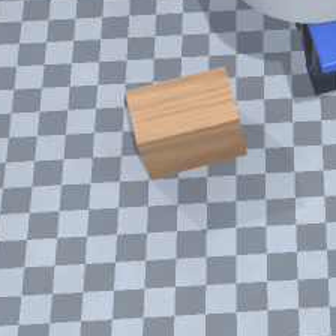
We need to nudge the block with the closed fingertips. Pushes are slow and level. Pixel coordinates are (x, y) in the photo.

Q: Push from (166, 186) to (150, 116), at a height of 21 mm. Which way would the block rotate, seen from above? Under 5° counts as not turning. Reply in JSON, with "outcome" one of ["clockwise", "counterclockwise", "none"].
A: {"outcome": "clockwise"}
